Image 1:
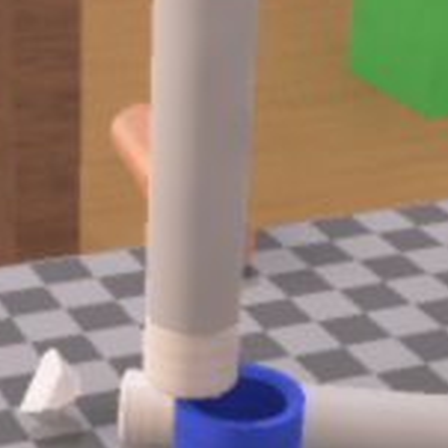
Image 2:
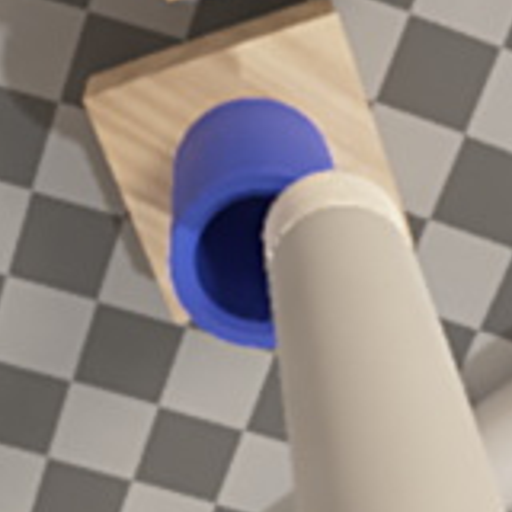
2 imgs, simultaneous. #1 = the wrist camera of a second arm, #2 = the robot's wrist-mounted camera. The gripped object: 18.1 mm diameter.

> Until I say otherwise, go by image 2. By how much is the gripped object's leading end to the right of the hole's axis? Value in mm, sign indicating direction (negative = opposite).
9.7

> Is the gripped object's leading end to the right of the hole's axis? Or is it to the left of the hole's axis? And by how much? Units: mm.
9.7 mm right

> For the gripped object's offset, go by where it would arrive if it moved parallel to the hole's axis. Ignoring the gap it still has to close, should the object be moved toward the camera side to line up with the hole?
No
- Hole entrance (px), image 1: (239, 393)
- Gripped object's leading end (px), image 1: (189, 378)
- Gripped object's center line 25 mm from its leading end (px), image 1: (194, 261)
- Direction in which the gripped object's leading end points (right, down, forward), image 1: [-0.01, 0.92, 0.40]
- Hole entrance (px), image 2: (263, 263)
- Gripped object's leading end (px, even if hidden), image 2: (333, 233)
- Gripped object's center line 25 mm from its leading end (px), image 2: (350, 306)
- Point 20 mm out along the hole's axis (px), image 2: (270, 322)
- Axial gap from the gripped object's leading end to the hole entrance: 1.0 mm
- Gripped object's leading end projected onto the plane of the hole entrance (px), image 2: (332, 231)
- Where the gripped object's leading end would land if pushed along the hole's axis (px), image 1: (189, 383)
